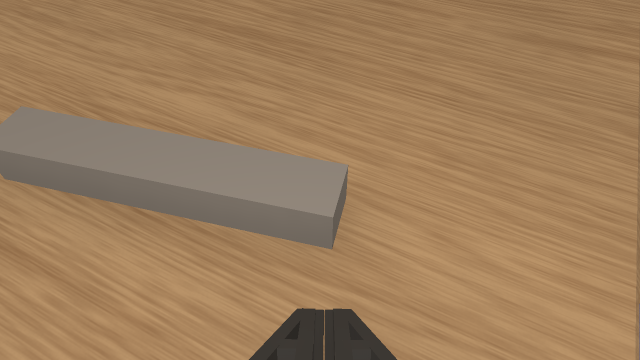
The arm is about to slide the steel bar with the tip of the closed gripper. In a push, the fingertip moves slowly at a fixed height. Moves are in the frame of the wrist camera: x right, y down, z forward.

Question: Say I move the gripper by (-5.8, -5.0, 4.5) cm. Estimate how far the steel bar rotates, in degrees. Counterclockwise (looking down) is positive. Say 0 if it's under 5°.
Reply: 13

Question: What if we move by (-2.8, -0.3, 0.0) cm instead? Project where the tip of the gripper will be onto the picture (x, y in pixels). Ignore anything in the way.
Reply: (216, 324)

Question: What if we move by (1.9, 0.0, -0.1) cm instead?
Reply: (399, 338)

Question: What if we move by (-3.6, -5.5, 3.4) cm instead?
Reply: (215, 137)

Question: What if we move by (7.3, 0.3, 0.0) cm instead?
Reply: (605, 347)
